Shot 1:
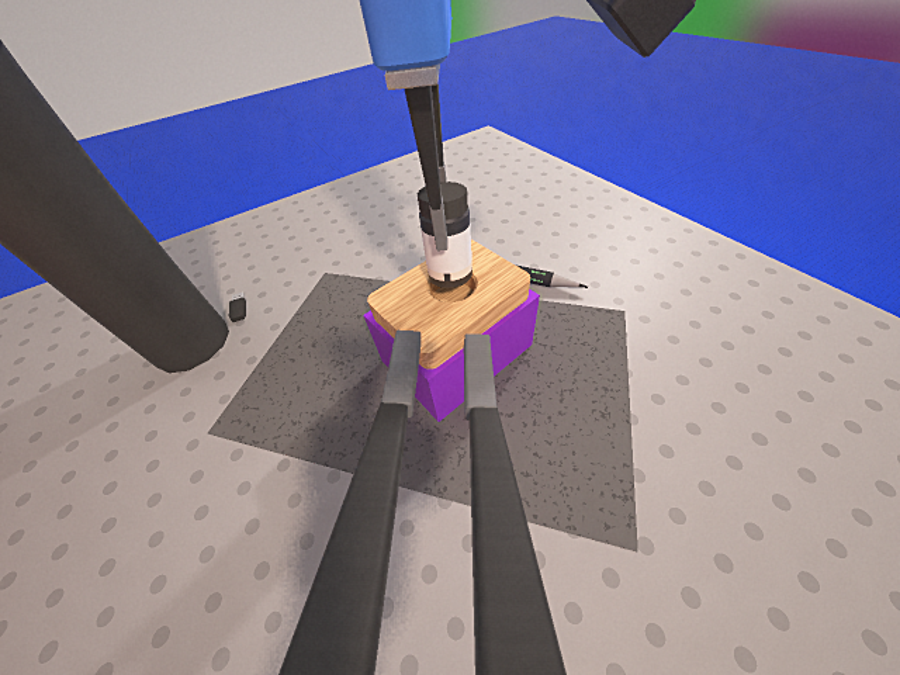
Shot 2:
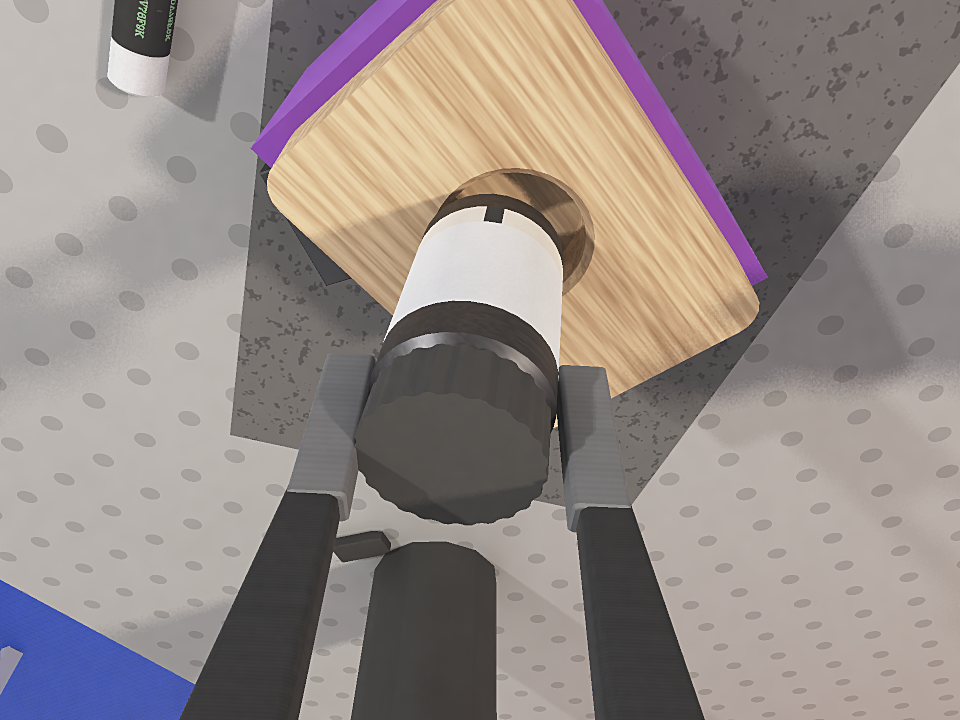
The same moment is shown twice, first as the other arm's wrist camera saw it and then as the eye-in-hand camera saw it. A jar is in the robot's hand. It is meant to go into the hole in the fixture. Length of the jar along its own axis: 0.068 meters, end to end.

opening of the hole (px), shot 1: (452, 284)
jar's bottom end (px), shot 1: (450, 276)
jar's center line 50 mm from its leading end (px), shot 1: (444, 217)
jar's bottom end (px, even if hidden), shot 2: (492, 255)
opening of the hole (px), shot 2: (512, 245)
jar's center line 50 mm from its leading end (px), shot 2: (464, 392)
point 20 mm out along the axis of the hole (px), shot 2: (513, 291)
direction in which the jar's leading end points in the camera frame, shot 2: [0.12, -0.64, 0.76]
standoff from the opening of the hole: 3.7 mm
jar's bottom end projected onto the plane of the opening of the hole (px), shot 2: (492, 248)
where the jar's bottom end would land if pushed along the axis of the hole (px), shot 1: (450, 279)
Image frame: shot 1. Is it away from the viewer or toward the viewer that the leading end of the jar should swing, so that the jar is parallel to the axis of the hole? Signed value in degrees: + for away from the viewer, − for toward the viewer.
6
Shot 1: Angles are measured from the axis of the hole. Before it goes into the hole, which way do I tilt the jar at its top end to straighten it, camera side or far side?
Camera side
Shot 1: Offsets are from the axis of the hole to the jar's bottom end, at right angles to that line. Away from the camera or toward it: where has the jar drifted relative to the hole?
Away from it
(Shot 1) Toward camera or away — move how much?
5.0 mm toward the camera.
